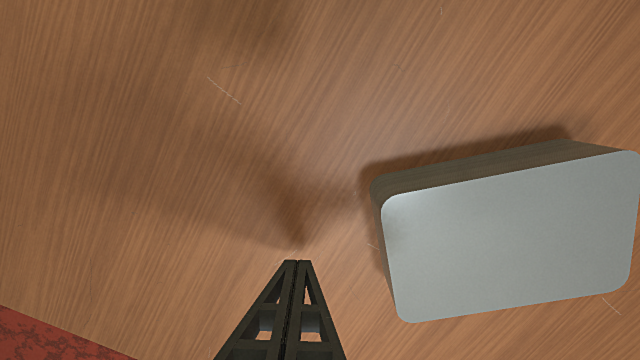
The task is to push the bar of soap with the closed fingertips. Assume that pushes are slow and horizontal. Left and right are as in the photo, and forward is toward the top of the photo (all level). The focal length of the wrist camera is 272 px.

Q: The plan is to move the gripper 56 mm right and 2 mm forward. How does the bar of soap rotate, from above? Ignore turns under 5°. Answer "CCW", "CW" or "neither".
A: CCW

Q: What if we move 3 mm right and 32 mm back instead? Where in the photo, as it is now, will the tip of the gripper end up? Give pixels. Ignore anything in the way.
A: (305, 326)
